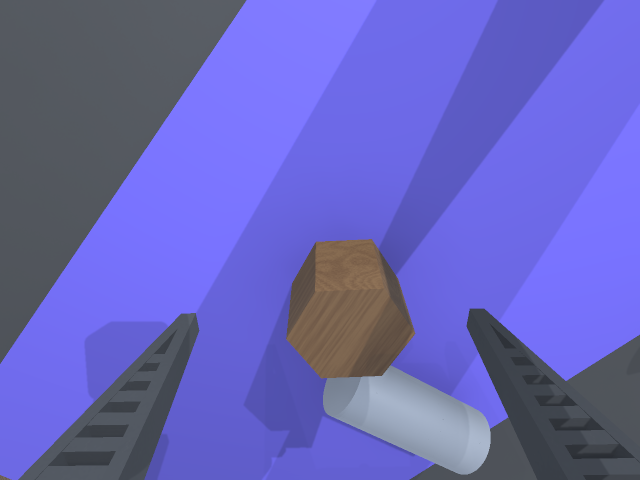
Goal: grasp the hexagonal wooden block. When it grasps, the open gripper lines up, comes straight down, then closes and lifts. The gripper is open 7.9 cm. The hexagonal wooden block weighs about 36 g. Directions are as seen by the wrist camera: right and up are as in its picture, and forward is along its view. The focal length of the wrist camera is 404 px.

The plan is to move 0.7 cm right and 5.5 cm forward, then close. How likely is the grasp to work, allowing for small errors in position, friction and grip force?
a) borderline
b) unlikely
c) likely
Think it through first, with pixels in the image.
Open fingertips: (252, 294) and (436, 291)
Their height above the table: 1.4 cm
Way in: clear.
The fingers overlap it by 2.4 cm from their tips.
Width at the pads: 4.8 cm
Once gripped, the pads press on it head-on.
Weight: about 36 g
Center of mass: (347, 305), 0.3 cm horizontally from the middle of where it's gripped
The pads can hold that.
Answer: c

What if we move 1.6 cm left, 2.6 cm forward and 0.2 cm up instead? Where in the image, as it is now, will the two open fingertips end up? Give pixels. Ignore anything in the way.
(175, 302) and (396, 299)

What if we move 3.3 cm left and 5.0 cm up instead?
(85, 151) and (354, 146)
